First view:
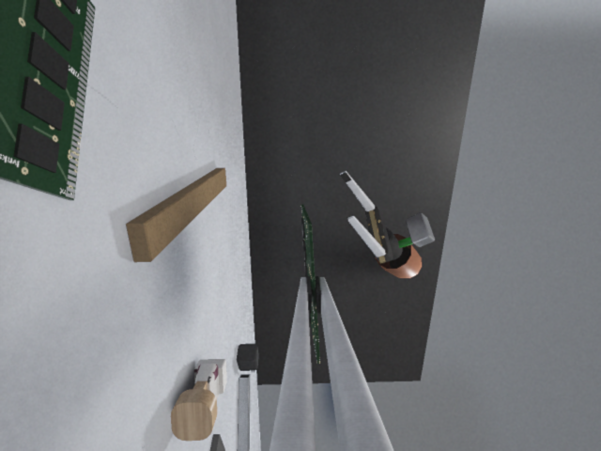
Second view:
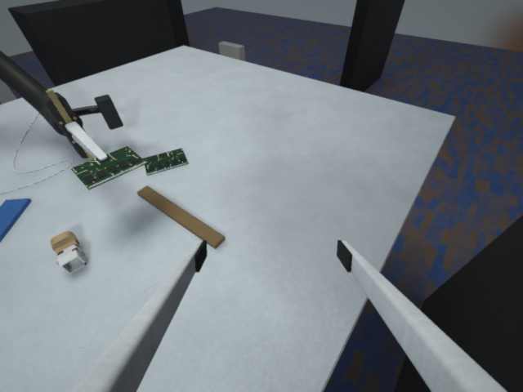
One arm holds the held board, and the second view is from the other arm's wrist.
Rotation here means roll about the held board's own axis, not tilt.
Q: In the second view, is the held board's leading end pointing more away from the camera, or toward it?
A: Toward
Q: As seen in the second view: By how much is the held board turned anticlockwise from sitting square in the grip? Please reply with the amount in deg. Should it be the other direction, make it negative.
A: -3.9
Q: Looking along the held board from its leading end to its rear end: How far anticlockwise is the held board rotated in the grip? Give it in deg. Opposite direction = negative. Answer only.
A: -3.9
